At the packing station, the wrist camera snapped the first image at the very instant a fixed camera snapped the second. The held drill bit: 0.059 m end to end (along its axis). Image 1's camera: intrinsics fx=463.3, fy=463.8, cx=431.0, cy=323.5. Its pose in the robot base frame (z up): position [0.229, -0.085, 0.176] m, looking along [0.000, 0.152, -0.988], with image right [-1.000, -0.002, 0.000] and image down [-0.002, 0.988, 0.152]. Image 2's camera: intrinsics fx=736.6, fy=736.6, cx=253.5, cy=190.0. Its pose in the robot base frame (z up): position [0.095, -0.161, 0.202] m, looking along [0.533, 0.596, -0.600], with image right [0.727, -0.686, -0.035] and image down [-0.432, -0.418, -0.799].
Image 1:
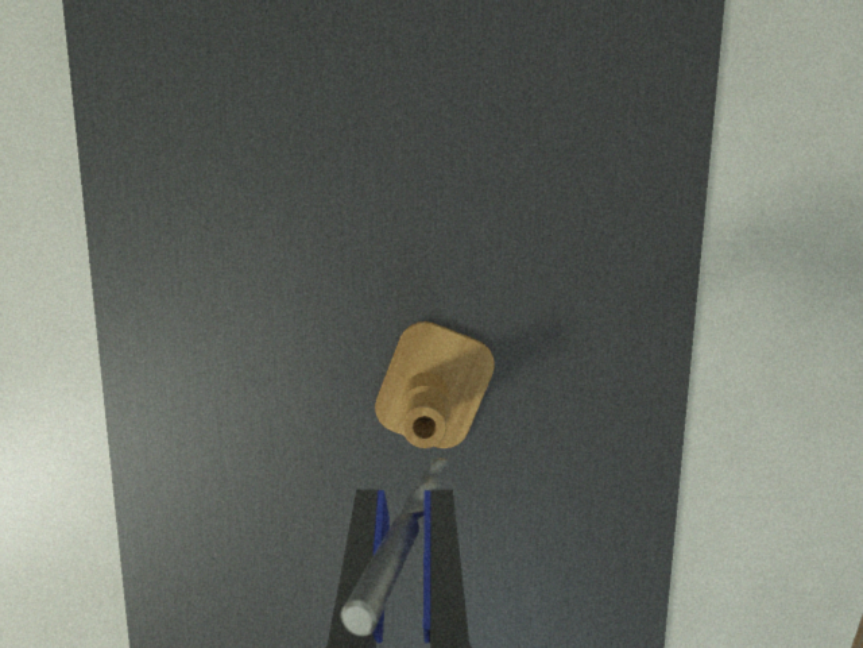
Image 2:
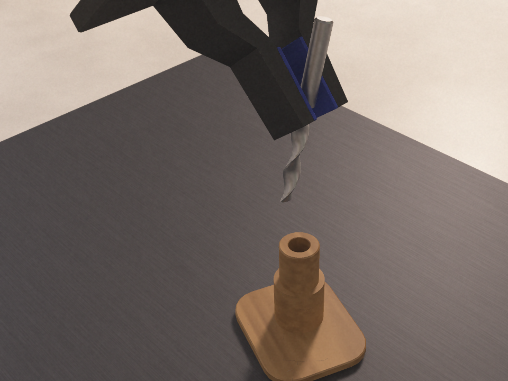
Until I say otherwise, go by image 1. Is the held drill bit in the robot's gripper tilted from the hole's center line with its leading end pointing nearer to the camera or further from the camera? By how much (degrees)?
Further, 3°
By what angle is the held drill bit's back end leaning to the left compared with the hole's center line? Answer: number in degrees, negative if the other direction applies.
13
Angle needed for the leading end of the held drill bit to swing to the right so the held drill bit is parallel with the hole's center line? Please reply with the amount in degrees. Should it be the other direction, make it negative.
-13
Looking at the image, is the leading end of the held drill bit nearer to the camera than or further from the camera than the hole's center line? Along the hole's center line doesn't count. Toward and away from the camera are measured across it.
Further
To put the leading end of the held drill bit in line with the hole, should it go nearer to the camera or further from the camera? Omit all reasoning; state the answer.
Nearer
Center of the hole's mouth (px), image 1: (424, 427)
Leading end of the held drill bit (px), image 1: (439, 462)
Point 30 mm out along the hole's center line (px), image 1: (422, 472)
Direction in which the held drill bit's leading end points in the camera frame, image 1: [0.22, -0.10, 0.97]
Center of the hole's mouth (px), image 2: (299, 244)
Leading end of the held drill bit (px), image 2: (286, 199)
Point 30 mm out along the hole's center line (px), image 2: (299, 172)
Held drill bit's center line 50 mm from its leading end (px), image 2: (317, 50)
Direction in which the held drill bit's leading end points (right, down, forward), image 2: [-0.16, 0.85, 0.49]
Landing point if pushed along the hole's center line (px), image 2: (286, 248)
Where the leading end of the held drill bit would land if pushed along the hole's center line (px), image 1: (438, 432)
